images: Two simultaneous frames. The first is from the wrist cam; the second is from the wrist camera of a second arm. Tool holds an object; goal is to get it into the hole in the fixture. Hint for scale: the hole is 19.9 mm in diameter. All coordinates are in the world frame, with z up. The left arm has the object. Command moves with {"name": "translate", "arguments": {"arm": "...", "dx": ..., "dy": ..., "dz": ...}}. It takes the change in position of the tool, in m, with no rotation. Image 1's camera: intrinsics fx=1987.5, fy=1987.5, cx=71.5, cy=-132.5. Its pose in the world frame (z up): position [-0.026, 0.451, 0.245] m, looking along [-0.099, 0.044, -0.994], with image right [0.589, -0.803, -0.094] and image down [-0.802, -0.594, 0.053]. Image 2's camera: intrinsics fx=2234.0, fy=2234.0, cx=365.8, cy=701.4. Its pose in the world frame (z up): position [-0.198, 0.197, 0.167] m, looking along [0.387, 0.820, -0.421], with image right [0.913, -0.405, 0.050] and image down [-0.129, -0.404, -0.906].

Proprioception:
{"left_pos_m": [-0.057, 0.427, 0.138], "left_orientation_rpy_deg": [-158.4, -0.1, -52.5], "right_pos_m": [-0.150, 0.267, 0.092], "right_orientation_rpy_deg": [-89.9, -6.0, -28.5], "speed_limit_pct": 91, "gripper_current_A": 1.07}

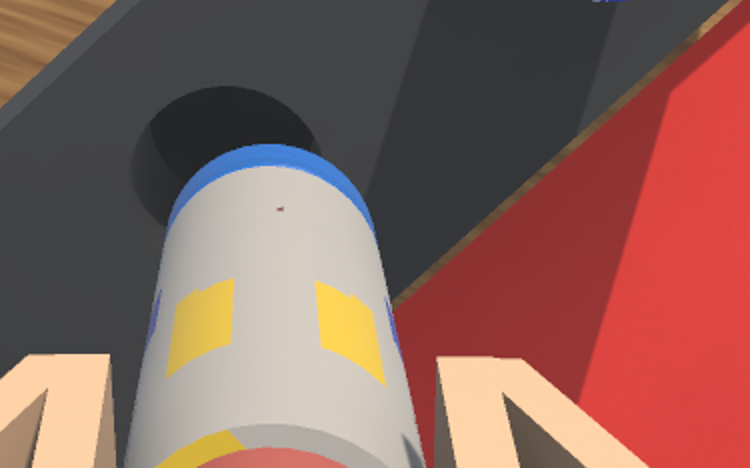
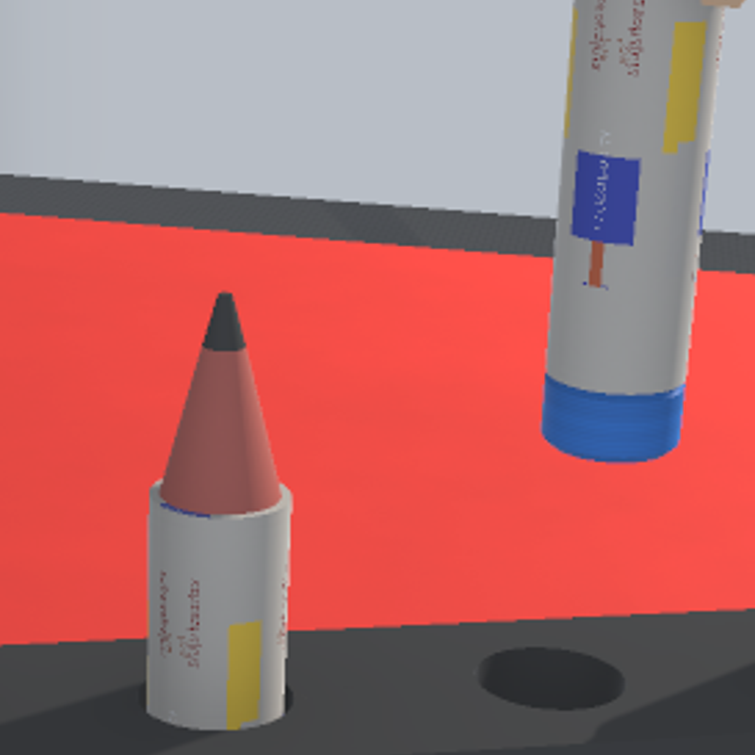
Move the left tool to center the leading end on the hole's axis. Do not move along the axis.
{"name": "translate", "arguments": {"arm": "left", "dx": -0.004, "dy": 0.002, "dz": 0.000}}
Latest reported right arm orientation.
[-89.9, -6.0, -28.5]
